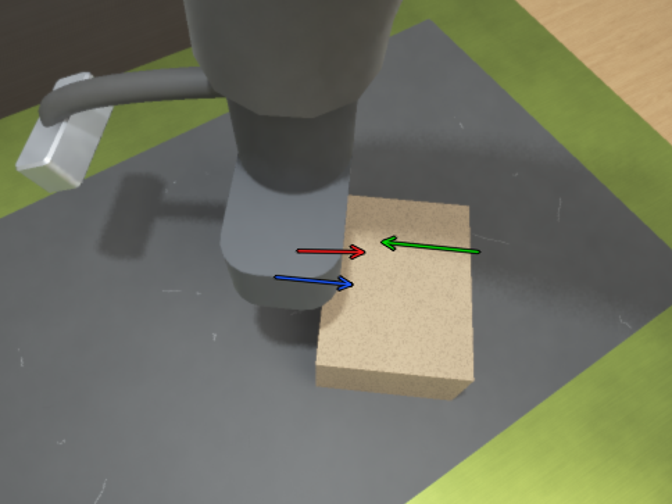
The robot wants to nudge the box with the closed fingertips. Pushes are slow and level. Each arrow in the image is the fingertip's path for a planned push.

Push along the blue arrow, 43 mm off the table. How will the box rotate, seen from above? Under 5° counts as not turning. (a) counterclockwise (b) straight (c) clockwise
b

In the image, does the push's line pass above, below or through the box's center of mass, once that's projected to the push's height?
Through it

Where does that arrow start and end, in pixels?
From (275, 277) to (350, 284)
